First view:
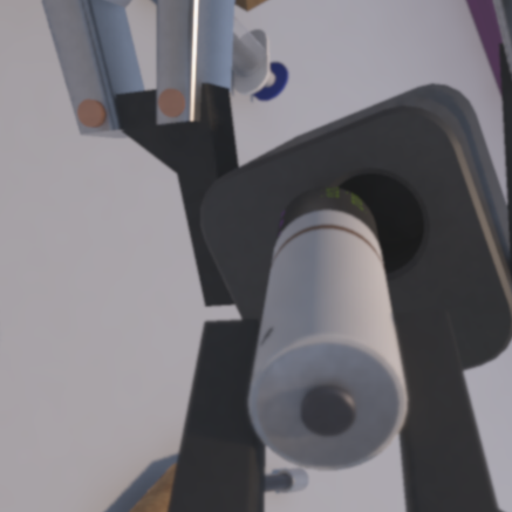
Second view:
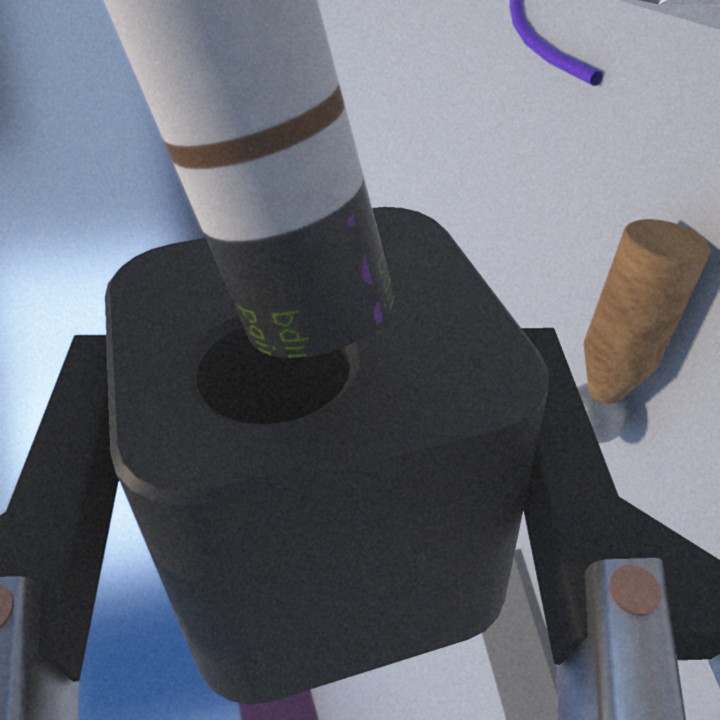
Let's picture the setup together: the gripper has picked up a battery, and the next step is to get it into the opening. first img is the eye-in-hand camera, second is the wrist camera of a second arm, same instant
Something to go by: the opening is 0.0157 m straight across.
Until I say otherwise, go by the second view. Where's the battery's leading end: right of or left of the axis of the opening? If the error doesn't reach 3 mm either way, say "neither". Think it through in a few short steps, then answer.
Tip at (321,313), opening at (272,360)
Gap along the axis ≈ 6.4 mm
Pushed straight in, it lands at (325,363)
Its miss has a component of 52.3 px right
Scale that way ≈ 9.96 px/mm
Offset = 52.3 / 9.96 = 5.3 mm
Final answer: right
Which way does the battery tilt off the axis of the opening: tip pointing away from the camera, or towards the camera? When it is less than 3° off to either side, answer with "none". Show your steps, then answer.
If it were straight, the battery would be seen about 52° from end-on
It's seen about 59° from end-on
Its tail end leans 59 - 52 = 7° away from the camera, so its tip points towards the camera
Final answer: towards
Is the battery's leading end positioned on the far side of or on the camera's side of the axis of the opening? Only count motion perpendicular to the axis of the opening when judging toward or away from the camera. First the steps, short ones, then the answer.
The second view: tip at (321,313), opening at (272,360)
The first view: tip at (327,235), opening at (371,227)
Let g be the gap along the axis, d the offset away from the second view's camera, and s the offset to the right in the second view
s ≈ 5.2 mm
In the second view it looks 3.7 mm out along the axis: 0.75 g + 0.66 d - 0.03 s = 3.7
In the first view it looks -4.5 mm across the axis (right is positive): 0.75 d - 0.66 s = -4.5
Solving: g = 6.4 mm, d = -1.4 mm
Final answer: camera's side
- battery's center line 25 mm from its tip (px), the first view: (327,301)
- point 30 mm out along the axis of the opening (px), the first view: (327,287)
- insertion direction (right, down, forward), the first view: [0.16, -0.40, 0.90]
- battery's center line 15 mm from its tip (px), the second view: (269,163)
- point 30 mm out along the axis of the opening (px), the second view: (224,52)
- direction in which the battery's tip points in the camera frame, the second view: [0.25, 0.78, 0.58]
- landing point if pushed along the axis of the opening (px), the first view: (336,224)
